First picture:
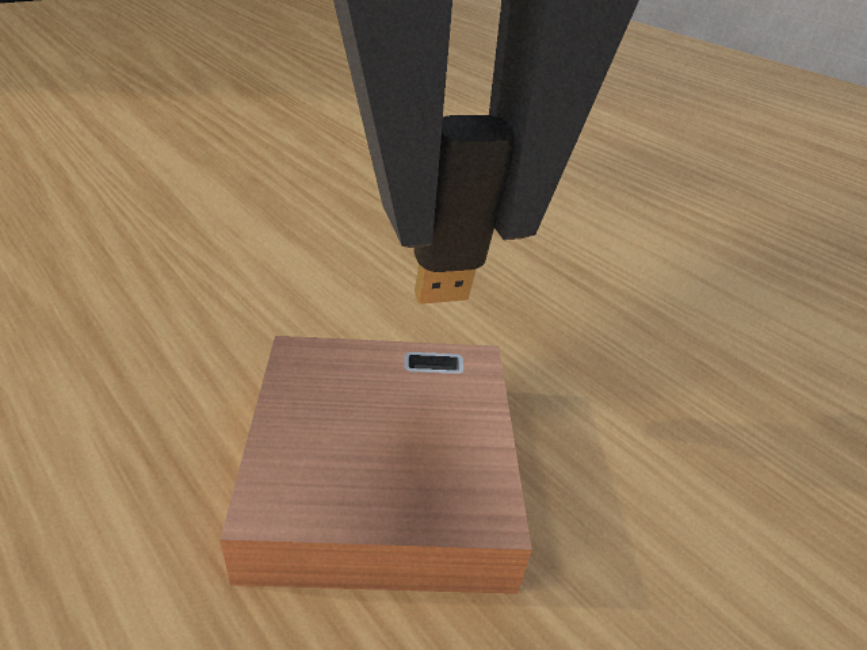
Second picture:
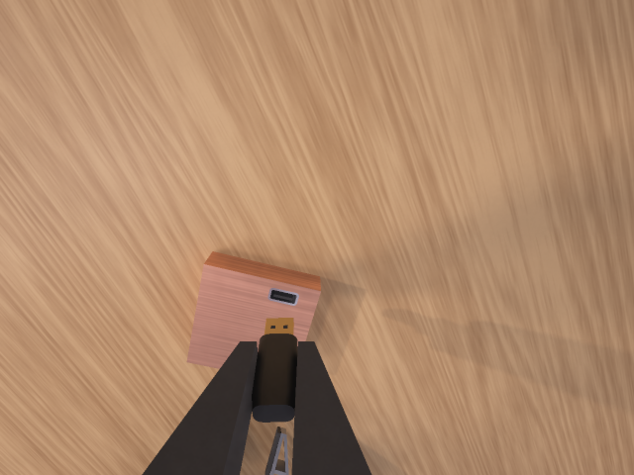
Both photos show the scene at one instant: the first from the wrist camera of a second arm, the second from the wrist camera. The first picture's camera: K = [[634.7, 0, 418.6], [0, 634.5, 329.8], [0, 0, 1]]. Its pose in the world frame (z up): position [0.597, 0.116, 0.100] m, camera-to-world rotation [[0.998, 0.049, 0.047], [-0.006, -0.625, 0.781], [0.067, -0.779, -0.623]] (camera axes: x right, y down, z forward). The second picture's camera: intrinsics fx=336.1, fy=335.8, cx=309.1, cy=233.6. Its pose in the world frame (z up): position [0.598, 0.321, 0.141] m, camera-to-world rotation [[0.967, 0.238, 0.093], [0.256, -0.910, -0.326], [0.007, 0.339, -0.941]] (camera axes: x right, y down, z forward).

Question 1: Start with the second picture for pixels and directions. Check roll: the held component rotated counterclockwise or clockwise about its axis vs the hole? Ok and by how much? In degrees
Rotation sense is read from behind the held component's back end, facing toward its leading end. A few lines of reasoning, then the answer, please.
Across its leading end, its midline runs from [266, 321] to [293, 321]
Matched to the hole, that would run from [266, 318] to [293, 323]
So it's rolled about 14° counterclockwise
Answer: counterclockwise, 14°

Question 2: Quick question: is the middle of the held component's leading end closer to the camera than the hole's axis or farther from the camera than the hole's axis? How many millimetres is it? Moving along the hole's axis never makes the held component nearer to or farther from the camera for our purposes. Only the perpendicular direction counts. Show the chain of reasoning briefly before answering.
The second picture: leading end at [280, 321], hole at [283, 296]
The first picture: leading end at [441, 296], hole at [433, 362]
Let g be the gap along the axis, d the offset away from the second picture's camera, and s the offset to the right in the second picture
s ≈ 0.0 mm
In the second picture it looks 10.7 mm out along the axis: 0.51 g + 0.86 d = 10.7
In the first picture it looks 15.4 mm out along the axis: 0.75 g - 0.64 d + 0.14 s = 15.4
Solving: g = 20.7 mm, d = 0.2 mm
Answer: farther, 0.2 mm

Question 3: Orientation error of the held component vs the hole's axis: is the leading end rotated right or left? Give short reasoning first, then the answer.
Leading end at [280, 321]
30 mm back along its center line: [275, 380]
If it were straight, that would be at [273, 370]
The difference has a component of 3.3 px right
At about 2.81 px/mm, that's 3.3 / 2.81 = 1.2 mm
Its back end leans asin(1.2 / 30) = 2° that way, so its leading end points left
Answer: left

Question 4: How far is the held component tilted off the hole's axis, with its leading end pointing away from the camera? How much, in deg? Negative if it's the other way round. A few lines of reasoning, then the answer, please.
If it were straight, the held component would be seen about 35° from end-on
It's seen about 43° from end-on
Its back end leans 43 - 35 = 8° farther from the camera, so its leading end points closer to the camera
Answer: -8

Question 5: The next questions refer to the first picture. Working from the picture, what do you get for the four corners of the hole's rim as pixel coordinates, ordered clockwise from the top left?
[408, 354], [458, 357], [459, 370], [408, 368]

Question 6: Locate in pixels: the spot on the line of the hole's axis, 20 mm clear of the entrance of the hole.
[441, 298]

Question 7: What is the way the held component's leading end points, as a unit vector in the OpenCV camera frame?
[-0.12, 0.68, 0.72]

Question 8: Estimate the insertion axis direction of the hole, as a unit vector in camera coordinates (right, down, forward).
[-0.07, 0.78, 0.62]

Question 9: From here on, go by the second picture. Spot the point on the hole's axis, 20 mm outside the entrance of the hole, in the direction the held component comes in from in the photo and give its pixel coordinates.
[280, 320]

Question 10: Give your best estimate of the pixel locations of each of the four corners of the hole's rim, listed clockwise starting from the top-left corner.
[272, 289], [297, 295], [294, 304], [269, 298]

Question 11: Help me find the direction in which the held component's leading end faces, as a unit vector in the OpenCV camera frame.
[-0.03, -0.48, 0.88]

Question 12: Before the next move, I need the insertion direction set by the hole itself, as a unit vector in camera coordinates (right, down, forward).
[-0.01, -0.34, 0.94]

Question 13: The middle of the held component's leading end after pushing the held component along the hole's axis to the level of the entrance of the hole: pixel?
[283, 297]

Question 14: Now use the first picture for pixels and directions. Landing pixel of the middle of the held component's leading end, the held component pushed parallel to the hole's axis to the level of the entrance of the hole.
[433, 363]

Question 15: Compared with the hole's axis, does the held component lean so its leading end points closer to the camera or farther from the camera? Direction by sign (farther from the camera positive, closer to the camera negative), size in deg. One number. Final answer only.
8

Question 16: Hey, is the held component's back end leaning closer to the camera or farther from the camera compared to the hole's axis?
closer
